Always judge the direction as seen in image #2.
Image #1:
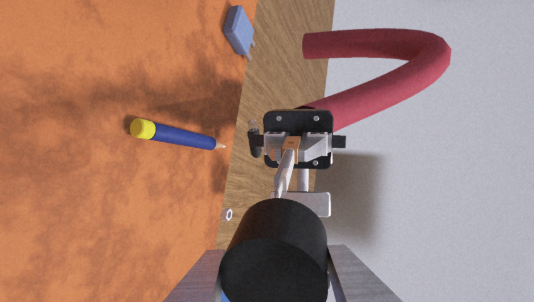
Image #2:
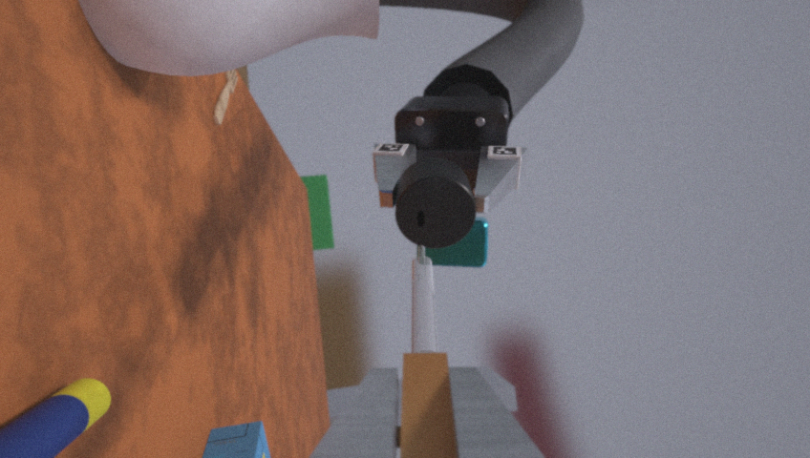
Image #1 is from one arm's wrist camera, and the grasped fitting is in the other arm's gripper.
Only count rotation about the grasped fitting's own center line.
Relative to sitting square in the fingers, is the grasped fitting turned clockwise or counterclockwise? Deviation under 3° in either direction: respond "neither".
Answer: neither
